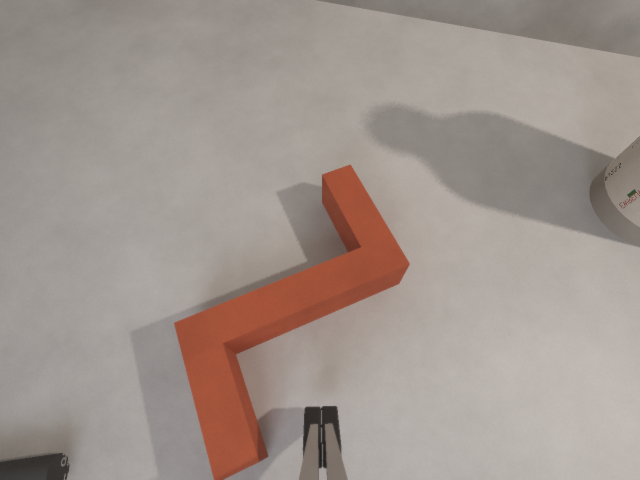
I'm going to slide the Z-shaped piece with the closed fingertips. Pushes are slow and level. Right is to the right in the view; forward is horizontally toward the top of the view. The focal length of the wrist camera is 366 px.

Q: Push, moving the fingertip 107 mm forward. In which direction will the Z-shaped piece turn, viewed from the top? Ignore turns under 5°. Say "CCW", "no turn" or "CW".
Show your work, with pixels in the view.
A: The push goes from (321, 415) to (320, 221).
In the view, it goes mostly up.
The center of mass is at (298, 301).
The push's line passes right of the center of mass.
Pushing up, right of the center of mass, turns it counterclockwise.
Answer: CCW

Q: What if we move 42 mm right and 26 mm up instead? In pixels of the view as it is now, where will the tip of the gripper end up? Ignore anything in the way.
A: (423, 413)

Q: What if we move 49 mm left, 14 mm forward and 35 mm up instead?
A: (202, 375)

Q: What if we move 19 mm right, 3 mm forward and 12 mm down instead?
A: (357, 409)
